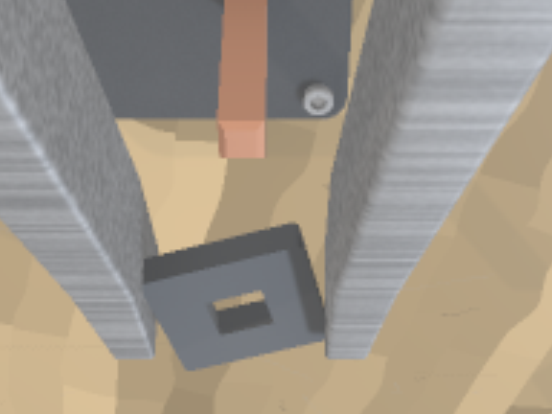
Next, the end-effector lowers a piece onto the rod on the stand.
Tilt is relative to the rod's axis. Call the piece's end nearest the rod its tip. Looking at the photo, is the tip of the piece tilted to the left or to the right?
To the left.
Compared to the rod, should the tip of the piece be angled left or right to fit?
Right.
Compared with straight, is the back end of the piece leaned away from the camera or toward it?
Away from the camera
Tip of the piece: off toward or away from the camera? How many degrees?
Toward, 7°
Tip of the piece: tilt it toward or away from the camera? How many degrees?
Away, 7°
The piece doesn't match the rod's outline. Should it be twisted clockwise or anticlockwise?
clockwise
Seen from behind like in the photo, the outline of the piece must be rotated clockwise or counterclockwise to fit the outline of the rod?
clockwise
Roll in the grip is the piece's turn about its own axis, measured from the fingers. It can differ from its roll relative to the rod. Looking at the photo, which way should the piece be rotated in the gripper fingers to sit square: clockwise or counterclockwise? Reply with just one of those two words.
clockwise
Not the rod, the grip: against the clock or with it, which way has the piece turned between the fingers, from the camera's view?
against
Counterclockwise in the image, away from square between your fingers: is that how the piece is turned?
Yes
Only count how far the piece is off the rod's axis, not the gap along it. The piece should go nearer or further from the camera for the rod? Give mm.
Nearer, 2 mm.
